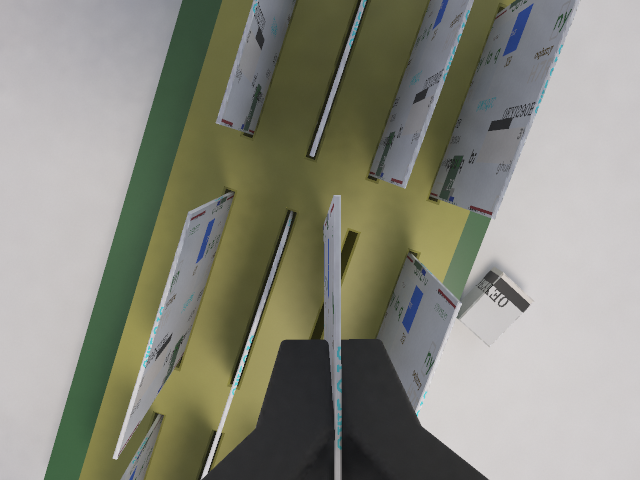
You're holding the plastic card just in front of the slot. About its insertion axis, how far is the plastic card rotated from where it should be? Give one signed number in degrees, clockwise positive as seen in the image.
-19°
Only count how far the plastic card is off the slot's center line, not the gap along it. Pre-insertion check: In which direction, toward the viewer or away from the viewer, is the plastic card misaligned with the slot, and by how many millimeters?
Toward the viewer, 2.2 mm
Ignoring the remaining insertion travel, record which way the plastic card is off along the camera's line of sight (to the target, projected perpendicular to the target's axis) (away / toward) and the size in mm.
Toward, 2.2 mm
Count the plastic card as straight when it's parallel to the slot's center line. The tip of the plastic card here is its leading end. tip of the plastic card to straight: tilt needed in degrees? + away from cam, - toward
-10°
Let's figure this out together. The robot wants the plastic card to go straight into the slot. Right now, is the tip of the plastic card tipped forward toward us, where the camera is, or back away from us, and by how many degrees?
Back away from us, 10 degrees.
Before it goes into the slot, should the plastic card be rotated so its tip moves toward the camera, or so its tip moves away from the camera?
It should be rotated so its tip moves toward the camera.
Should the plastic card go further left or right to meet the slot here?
left
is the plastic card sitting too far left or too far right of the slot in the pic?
too far right
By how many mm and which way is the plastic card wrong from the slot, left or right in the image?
0.9 mm right
